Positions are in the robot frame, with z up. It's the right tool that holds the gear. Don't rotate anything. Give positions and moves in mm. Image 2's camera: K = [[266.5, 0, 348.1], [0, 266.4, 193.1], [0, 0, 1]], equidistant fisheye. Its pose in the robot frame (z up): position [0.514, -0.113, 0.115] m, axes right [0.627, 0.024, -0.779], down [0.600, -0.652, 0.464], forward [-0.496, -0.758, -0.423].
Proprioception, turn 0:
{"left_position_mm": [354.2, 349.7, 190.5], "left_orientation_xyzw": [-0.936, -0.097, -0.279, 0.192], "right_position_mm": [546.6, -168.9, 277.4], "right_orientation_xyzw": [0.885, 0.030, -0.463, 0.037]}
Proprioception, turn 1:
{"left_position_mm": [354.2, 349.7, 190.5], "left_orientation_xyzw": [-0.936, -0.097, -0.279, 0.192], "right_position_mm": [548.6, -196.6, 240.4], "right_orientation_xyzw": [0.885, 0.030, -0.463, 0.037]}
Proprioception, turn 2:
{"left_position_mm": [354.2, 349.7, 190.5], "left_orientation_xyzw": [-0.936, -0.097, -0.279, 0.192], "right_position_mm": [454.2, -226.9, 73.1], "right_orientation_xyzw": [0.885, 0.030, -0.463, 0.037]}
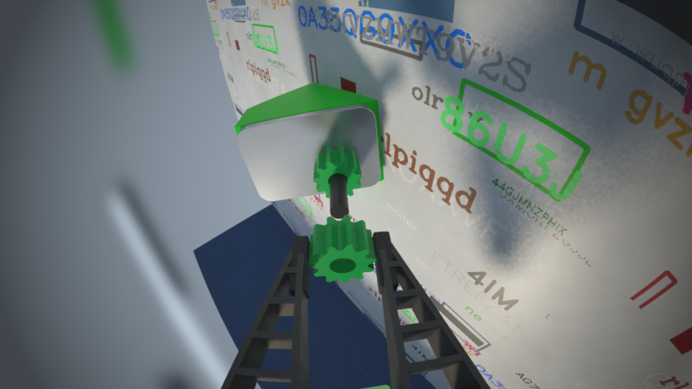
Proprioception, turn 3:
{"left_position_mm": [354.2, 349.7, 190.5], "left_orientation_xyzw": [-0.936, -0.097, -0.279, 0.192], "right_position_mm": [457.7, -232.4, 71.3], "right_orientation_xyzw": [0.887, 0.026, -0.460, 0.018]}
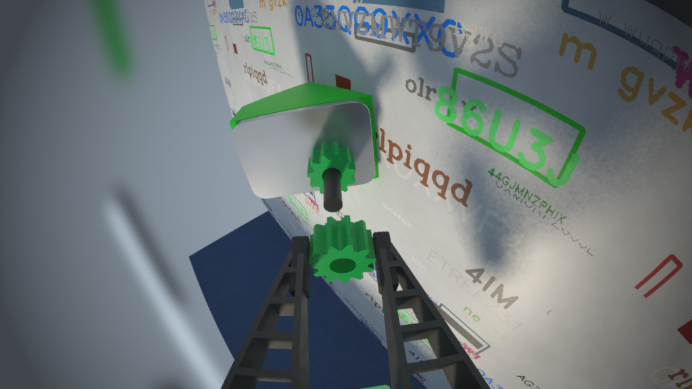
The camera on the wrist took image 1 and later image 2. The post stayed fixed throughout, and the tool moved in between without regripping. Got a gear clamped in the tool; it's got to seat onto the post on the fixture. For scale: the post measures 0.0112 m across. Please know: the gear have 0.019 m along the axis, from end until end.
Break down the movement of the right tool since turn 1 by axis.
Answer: [-90.9, -35.8, -169.1]
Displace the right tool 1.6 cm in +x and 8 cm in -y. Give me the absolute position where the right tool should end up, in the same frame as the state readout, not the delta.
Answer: [473.7, -312.4, 71.3]
